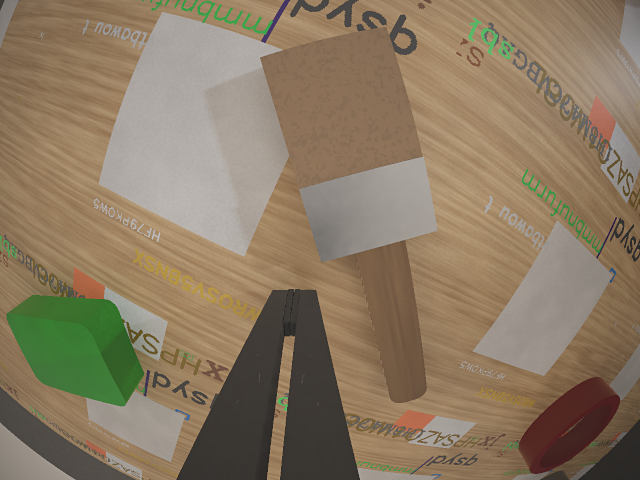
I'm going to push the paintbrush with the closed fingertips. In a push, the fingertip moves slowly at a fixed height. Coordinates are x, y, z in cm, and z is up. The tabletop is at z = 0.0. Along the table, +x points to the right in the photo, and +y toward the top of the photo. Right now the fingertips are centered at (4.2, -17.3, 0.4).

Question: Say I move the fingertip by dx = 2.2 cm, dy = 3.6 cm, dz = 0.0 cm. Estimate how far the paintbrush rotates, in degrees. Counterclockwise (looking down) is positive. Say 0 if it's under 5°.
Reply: -11

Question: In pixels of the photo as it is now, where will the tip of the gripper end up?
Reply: (353, 202)
